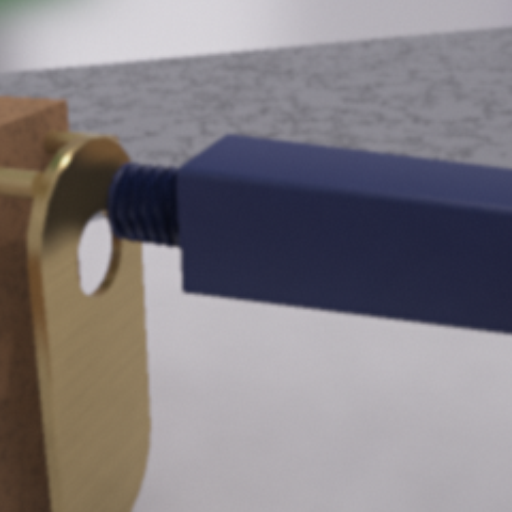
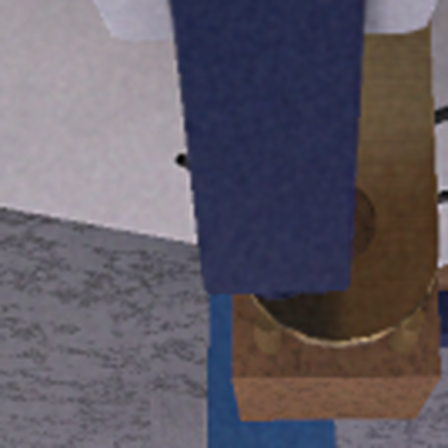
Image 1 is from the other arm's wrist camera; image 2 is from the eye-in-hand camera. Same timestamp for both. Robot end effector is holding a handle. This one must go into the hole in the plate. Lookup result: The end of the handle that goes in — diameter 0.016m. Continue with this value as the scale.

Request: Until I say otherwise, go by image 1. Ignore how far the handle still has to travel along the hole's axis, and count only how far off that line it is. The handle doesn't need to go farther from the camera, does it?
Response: No, it doesn't.
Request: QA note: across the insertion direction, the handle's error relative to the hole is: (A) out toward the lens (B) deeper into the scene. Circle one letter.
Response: B
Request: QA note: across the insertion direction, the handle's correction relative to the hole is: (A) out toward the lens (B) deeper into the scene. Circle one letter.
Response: A
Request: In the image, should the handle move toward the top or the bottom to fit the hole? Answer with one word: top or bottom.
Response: bottom
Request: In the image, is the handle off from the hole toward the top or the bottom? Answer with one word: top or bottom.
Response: top
